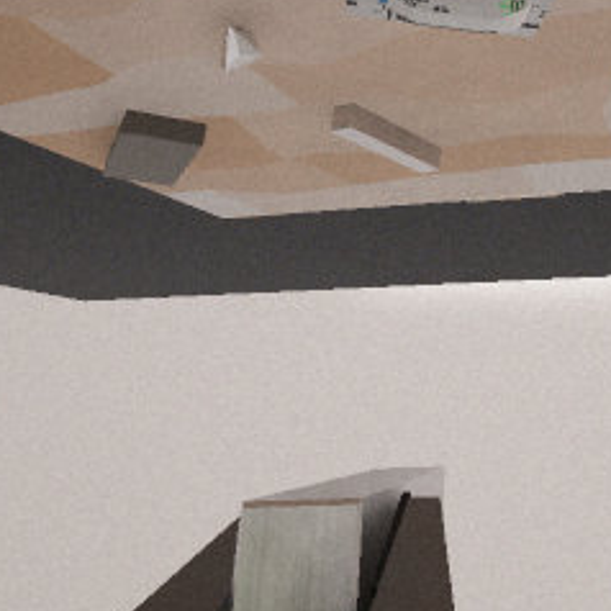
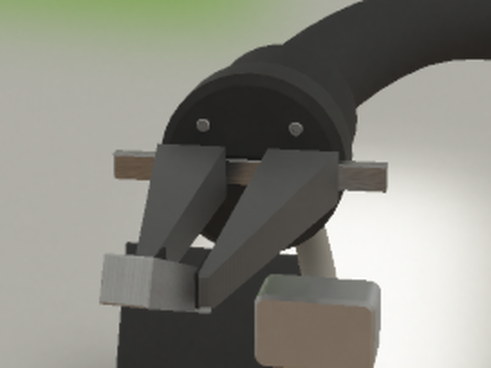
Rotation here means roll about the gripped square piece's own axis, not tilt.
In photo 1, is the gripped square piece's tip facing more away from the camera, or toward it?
Away
